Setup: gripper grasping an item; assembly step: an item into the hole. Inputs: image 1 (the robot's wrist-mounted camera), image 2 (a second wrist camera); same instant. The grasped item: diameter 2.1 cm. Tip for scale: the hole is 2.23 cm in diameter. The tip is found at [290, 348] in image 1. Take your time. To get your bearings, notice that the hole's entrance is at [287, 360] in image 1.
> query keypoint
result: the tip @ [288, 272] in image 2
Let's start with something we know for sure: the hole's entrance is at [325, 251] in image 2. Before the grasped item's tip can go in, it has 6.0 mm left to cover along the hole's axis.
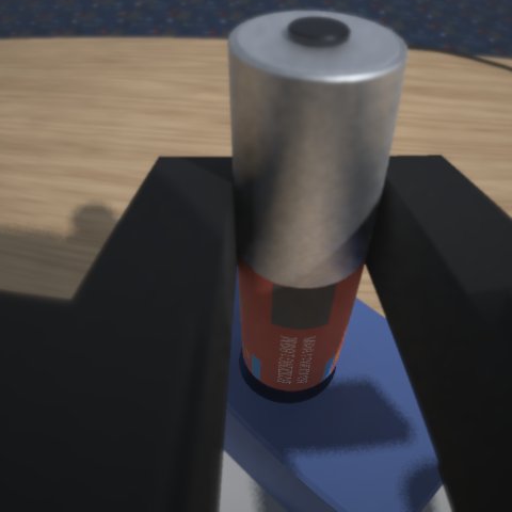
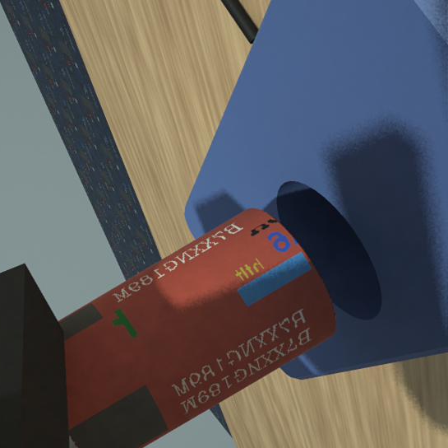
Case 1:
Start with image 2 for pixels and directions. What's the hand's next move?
It's lined up and straight, so guide it straight in.
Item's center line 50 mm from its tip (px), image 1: [308, 172]
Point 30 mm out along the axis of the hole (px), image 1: [296, 284]
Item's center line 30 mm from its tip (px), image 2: [102, 381]
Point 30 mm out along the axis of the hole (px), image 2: [140, 360]
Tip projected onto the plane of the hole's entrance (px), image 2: [326, 250]
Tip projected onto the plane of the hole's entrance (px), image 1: [289, 361]
